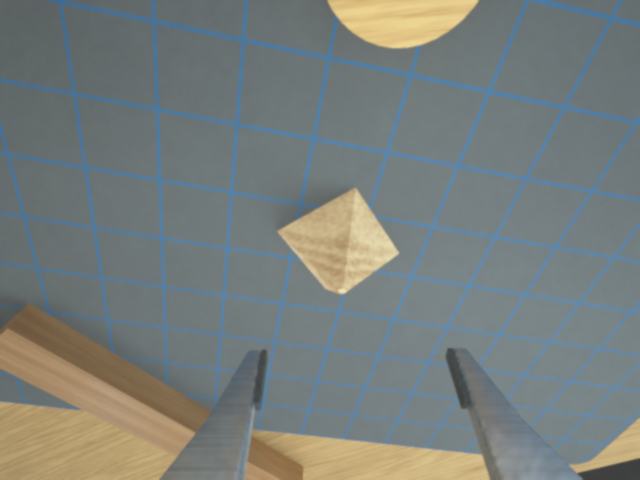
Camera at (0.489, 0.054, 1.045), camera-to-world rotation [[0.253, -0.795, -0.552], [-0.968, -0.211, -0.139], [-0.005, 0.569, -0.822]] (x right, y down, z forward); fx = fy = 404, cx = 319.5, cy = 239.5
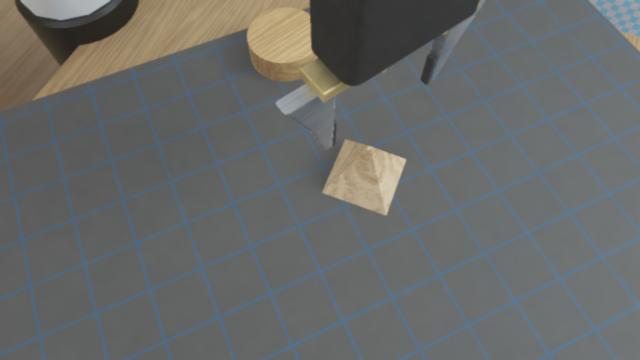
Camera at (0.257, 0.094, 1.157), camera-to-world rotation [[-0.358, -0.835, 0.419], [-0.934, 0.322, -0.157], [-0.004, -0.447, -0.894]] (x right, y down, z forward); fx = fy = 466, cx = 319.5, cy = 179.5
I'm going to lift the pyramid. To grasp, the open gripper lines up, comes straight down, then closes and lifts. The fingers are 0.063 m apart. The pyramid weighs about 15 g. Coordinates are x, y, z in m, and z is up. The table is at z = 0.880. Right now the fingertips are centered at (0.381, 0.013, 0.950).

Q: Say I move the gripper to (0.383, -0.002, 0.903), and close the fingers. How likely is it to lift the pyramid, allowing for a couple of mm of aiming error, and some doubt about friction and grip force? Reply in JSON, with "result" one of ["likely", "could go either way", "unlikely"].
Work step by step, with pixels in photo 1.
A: Open fingertips: (312, 275) and (452, 273)
Their height above the table: 0.023 m
Way in: clear.
The fingers overlap it by 0.013 m from their tips.
They meet a corner or a slope.
That's too steep for friction to hold.
Answer: {"result": "unlikely"}

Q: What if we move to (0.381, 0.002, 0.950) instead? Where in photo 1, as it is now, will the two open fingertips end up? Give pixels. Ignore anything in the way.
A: (296, 358) and (473, 356)

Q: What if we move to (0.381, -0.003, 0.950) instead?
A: (310, 361) and (486, 359)

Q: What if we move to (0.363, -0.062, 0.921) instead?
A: (425, 356) and (562, 354)

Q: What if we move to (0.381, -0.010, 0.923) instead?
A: (328, 312) and (480, 310)

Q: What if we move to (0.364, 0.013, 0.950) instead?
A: (259, 383) and (426, 381)

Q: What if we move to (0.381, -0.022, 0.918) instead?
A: (354, 307) and (500, 305)
